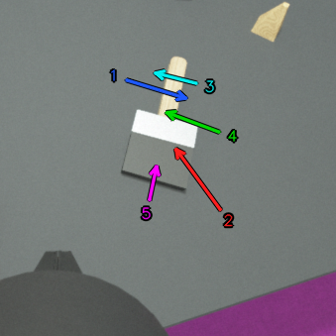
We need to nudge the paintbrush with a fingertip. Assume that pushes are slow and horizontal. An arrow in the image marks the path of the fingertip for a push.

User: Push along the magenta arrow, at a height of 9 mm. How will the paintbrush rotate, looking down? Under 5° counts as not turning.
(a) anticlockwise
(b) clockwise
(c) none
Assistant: c

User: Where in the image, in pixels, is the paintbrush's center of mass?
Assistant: (163, 129)

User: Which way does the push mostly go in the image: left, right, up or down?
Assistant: up
